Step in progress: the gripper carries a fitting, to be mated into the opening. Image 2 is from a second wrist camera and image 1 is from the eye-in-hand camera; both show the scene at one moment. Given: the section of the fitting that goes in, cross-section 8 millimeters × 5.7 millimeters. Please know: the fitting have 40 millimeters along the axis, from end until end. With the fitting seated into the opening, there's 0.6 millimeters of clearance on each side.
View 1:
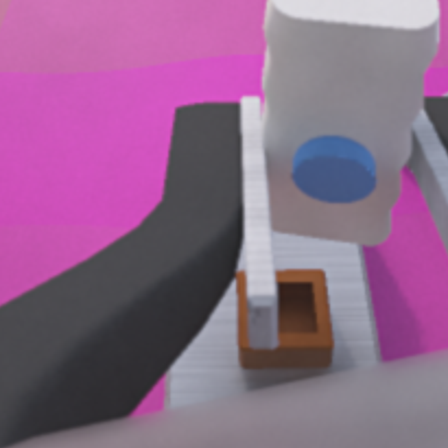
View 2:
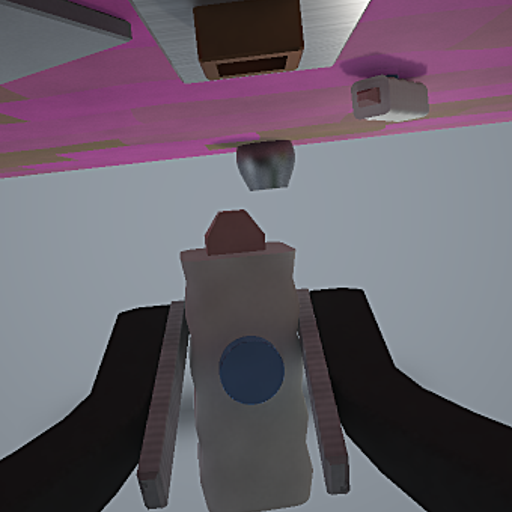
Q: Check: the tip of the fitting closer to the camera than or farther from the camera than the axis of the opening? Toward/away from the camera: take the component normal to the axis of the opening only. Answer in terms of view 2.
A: Farther

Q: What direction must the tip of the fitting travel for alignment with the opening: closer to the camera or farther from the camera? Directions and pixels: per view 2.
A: Closer

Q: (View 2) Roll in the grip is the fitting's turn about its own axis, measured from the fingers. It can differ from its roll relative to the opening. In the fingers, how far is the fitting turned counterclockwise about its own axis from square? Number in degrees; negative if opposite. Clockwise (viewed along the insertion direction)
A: -9

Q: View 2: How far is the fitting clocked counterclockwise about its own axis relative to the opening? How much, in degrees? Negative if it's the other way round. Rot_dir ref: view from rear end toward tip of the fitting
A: -9

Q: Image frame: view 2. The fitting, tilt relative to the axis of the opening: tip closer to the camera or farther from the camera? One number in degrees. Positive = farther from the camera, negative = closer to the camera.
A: -1

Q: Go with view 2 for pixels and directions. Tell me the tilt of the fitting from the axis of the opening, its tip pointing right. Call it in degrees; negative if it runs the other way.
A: +1
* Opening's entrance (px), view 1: (283, 307)
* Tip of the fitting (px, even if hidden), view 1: (321, 208)
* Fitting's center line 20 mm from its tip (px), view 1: (335, 109)
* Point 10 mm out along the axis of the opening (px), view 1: (284, 274)
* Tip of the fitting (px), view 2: (231, 210)
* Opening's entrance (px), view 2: (251, 66)
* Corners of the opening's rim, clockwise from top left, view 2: (215, 64), (287, 55), (284, 68), (219, 76)
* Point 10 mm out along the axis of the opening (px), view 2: (259, 142)
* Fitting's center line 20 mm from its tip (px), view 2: (243, 350)
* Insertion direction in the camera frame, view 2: [-0.11, -0.99, -0.03]
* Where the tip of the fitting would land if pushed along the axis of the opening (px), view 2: (217, 78)
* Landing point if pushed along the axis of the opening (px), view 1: (315, 276)

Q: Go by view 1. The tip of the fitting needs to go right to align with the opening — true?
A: No

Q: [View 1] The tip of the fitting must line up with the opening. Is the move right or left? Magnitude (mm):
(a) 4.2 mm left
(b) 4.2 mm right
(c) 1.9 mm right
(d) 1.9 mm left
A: a
